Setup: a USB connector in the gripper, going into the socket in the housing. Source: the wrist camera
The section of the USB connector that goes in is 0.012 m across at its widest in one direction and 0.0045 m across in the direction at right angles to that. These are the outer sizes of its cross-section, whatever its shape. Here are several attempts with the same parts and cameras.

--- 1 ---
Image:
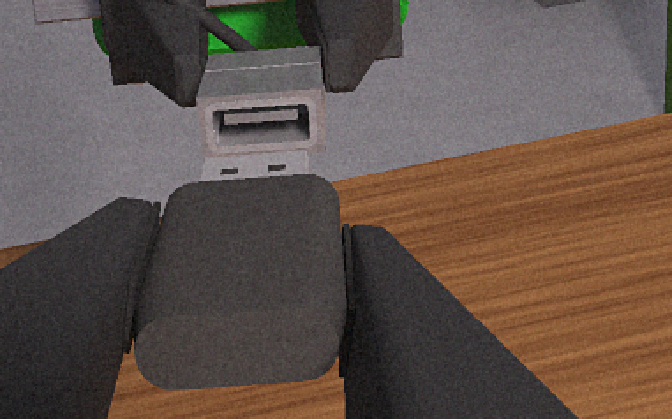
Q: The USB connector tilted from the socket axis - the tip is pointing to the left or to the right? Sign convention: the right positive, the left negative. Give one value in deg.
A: 0

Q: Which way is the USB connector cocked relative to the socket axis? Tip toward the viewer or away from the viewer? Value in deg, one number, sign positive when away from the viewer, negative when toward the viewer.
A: 0

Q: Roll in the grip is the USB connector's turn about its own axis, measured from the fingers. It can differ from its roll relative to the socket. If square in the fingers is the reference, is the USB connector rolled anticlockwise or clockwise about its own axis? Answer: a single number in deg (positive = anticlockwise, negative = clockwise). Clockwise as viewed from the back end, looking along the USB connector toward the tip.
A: +12

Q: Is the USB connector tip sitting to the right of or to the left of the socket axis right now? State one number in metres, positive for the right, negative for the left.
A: +0.0002
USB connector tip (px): (257, 171)
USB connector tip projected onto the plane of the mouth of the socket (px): (262, 126)
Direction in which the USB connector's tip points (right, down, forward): [0.01, -0.32, 0.95]

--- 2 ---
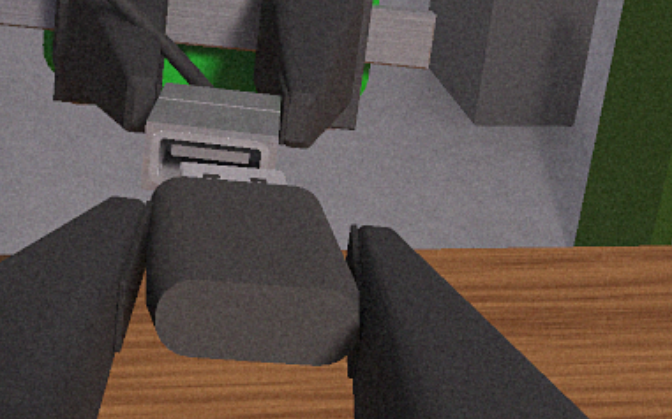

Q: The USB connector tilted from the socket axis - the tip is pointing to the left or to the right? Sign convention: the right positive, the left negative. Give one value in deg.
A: -6

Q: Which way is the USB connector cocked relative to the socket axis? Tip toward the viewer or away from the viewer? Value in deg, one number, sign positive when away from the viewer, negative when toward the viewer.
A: +3

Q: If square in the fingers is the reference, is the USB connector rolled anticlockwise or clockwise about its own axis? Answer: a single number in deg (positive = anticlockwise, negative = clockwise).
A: 0

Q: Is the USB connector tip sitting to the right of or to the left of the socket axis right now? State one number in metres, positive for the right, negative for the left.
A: +0.0030
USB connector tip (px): (230, 184)
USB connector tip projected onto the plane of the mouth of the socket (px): (233, 166)
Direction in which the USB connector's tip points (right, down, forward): [-0.10, -0.24, 0.97]

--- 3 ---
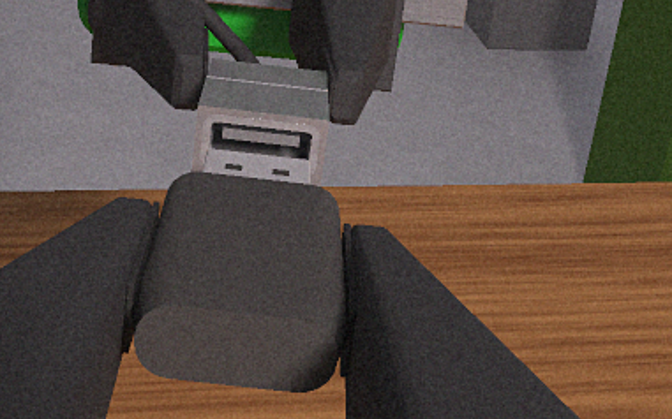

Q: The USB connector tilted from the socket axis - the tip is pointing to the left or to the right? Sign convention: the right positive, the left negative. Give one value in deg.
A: 0

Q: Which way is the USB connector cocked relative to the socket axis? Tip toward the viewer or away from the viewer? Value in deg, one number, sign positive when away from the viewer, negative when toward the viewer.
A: 0

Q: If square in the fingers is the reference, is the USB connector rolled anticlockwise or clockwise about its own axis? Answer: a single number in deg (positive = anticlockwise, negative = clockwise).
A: 0

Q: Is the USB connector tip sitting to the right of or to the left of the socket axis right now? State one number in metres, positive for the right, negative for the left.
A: 0.0000
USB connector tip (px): (257, 171)
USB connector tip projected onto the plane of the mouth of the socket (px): (259, 146)
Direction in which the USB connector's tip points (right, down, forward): [0.01, -0.32, 0.95]

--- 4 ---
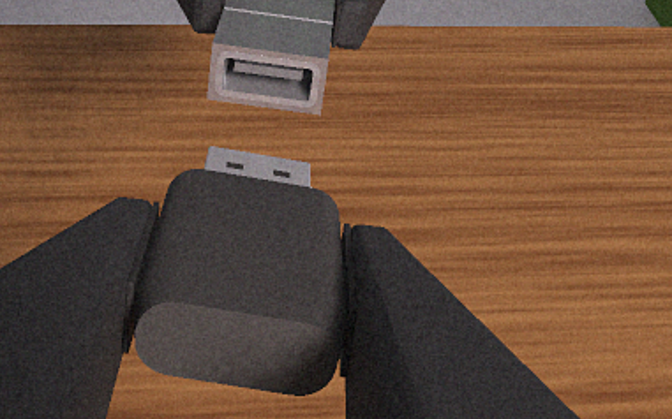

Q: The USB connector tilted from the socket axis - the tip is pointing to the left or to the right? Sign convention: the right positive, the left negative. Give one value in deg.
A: -1

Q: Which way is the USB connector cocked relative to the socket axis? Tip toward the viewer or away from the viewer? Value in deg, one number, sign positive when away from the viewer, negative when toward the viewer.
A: +10

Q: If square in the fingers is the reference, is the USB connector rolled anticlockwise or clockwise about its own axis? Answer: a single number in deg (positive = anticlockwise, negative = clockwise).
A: -3

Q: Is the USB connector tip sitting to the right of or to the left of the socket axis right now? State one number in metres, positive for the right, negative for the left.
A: +0.0010
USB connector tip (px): (257, 171)
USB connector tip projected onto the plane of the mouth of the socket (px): (277, 64)
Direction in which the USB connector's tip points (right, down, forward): [0.01, -0.32, 0.95]

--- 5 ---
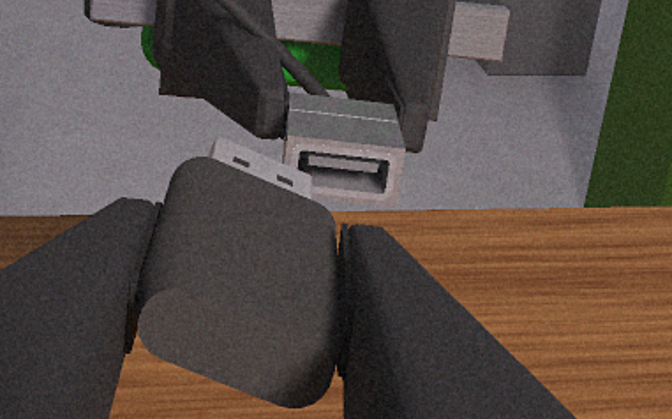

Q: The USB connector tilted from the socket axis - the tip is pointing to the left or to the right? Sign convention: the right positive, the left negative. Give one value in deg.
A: 0

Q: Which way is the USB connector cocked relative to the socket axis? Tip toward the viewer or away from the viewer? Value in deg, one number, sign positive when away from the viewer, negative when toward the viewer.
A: -1

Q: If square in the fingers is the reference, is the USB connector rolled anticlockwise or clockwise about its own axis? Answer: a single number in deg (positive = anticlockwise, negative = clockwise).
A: -17

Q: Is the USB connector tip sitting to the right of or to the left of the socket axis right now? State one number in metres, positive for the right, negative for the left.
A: -0.0108
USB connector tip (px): (257, 171)
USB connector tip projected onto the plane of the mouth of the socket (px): (263, 114)
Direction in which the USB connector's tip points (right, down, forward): [0.01, -0.32, 0.95]

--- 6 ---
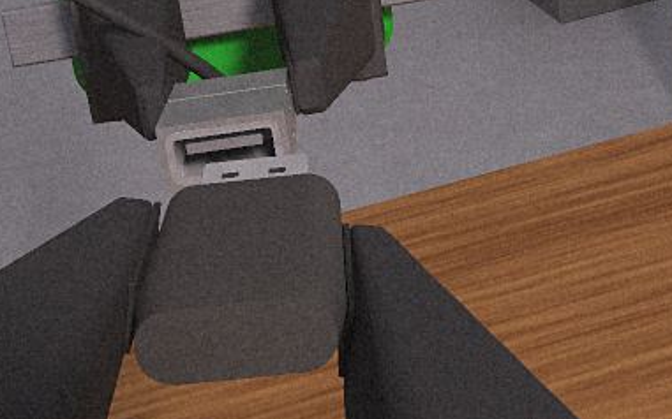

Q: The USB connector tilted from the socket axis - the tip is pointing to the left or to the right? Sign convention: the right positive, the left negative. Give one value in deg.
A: 0

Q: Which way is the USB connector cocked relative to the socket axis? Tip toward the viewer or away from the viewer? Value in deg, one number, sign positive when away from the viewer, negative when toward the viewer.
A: 0

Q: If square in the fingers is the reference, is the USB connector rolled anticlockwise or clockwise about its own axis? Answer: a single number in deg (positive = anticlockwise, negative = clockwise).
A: +14

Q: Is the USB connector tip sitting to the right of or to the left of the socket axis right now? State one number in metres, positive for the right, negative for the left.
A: +0.0045
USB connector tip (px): (258, 176)
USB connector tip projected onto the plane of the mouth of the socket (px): (261, 149)
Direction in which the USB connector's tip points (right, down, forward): [0.01, -0.30, 0.96]
